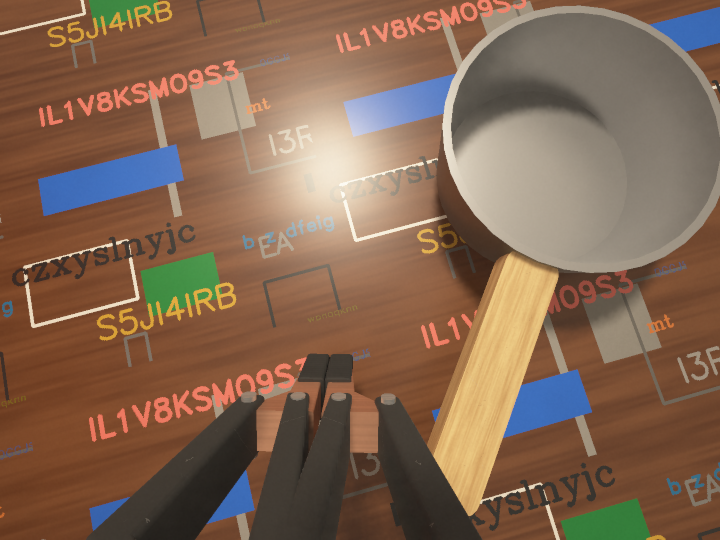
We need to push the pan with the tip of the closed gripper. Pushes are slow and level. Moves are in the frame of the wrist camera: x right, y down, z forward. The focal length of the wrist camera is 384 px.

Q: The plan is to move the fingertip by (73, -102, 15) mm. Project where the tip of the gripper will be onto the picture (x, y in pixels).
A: (492, 139)

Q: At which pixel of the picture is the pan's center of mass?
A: (544, 176)

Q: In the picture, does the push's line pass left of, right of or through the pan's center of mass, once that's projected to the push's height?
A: Left of it

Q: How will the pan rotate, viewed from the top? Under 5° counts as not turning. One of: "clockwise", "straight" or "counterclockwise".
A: clockwise

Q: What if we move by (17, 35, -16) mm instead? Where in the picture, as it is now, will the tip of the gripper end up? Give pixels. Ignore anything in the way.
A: (370, 478)

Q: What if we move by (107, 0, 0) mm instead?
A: (585, 372)

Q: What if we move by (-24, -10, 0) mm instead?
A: (272, 349)

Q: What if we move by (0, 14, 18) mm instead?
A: (333, 390)

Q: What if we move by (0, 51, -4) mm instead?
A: (329, 500)

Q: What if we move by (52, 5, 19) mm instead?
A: (445, 372)

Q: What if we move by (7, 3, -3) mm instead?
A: (346, 380)
